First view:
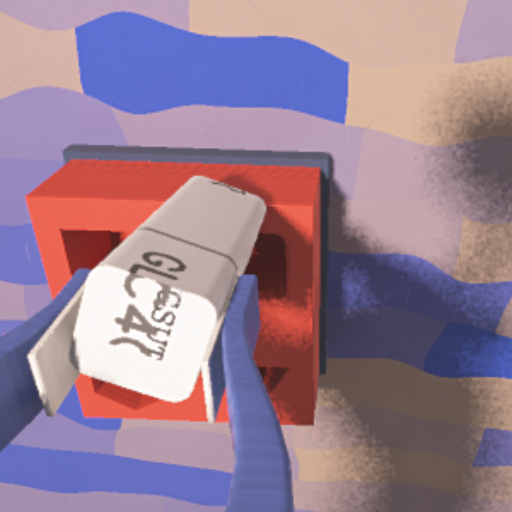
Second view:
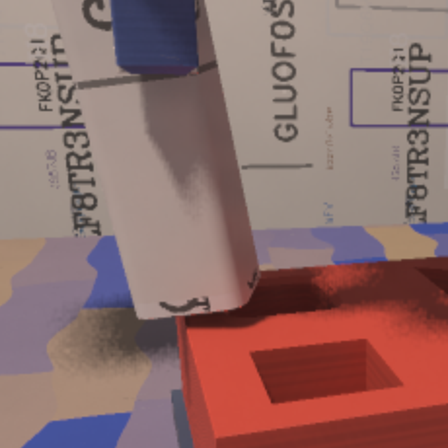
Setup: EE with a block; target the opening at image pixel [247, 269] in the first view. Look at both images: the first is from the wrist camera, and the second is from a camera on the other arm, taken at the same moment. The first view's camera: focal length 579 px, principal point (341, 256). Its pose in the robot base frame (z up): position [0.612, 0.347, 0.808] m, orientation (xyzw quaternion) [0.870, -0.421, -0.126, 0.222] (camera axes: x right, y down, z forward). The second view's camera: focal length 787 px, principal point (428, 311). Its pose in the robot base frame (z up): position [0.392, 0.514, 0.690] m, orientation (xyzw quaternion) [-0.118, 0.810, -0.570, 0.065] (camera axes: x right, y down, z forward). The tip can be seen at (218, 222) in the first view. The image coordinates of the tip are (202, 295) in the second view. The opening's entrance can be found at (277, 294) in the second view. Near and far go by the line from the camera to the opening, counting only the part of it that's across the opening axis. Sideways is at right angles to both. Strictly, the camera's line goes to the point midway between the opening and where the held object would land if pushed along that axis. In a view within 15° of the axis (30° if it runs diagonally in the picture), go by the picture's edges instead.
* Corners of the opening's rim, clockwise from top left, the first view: (205, 233), (284, 236), (286, 302), (212, 300)
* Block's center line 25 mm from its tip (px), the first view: (202, 246)
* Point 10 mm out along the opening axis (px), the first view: (242, 282)
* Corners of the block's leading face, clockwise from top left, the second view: (164, 283), (263, 271), (245, 308), (132, 321)
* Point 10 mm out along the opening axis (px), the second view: (276, 262)
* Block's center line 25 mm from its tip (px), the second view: (181, 208)
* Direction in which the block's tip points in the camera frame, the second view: [0.11, 0.92, 0.37]
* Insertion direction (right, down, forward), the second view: [-0.03, 0.94, 0.34]
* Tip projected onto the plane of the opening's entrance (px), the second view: (203, 311)
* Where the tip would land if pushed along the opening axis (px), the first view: (221, 217)

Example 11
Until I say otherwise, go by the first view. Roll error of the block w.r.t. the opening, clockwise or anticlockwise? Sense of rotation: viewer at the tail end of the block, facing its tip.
Clockwise

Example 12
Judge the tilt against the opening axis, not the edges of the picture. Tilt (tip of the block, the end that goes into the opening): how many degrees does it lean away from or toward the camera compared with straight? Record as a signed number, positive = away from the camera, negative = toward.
8°

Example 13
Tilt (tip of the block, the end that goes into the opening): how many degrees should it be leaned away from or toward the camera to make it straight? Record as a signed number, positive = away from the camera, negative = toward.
-8°

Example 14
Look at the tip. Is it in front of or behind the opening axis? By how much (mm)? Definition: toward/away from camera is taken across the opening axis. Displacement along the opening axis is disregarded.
In front, 18 mm

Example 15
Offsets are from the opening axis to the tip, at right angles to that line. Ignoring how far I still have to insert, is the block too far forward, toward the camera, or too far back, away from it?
It's too far forward.

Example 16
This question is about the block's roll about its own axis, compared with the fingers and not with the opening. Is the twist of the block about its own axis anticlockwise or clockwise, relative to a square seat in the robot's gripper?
Clockwise

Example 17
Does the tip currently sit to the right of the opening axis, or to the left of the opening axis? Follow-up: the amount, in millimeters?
Left, 17 mm

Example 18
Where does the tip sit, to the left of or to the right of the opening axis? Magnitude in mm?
Left, 17 mm

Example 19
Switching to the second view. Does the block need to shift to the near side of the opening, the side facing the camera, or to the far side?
far

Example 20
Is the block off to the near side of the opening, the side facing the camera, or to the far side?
near
